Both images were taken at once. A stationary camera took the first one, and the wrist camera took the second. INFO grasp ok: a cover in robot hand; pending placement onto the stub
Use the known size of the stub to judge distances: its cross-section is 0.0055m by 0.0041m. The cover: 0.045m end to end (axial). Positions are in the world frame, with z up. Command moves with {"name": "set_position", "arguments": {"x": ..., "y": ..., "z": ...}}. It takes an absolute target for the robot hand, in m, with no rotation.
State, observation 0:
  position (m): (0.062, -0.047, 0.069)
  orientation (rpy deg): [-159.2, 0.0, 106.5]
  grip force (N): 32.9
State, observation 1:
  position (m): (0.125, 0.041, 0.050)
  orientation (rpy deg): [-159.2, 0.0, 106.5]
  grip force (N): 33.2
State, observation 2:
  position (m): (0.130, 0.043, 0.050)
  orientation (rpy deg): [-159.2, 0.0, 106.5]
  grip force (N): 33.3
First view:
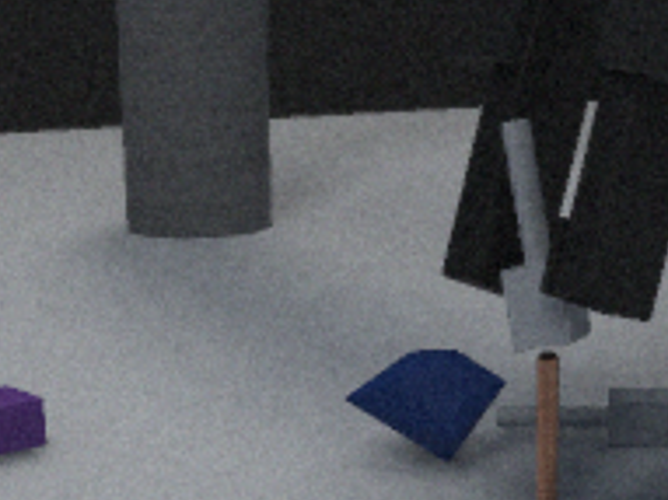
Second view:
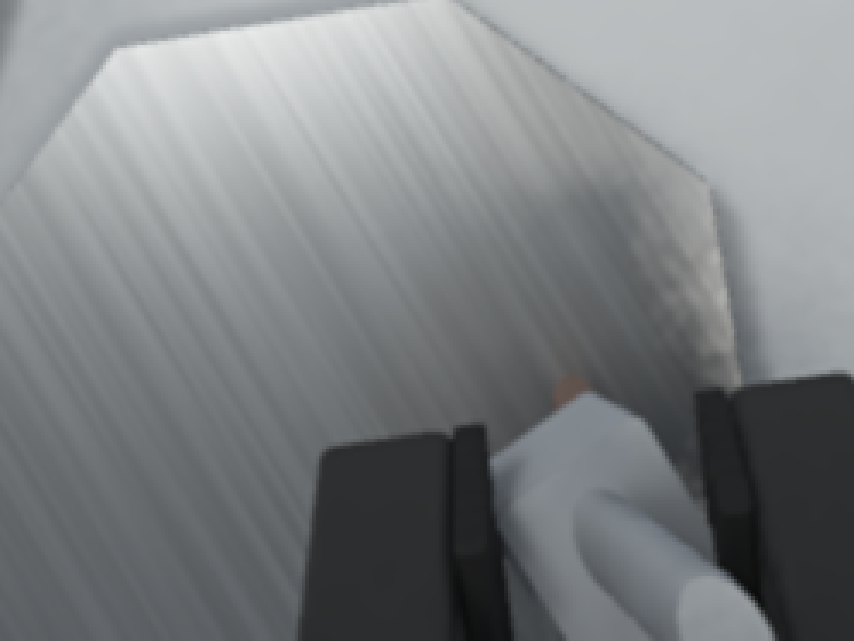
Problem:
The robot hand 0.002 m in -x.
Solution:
{"name": "set_position", "arguments": {"x": 0.128, "y": 0.043, "z": 0.050}}
